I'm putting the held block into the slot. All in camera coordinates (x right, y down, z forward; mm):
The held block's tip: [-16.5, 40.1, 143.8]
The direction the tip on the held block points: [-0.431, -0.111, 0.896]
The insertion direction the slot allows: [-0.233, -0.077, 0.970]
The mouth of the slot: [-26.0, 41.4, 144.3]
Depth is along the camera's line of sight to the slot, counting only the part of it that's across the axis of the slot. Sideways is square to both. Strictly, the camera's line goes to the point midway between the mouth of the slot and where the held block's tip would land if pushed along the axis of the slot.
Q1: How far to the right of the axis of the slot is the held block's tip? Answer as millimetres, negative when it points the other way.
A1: 9.2
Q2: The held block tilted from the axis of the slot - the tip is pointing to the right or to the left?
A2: left
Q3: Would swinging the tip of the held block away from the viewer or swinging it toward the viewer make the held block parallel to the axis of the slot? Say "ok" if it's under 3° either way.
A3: away
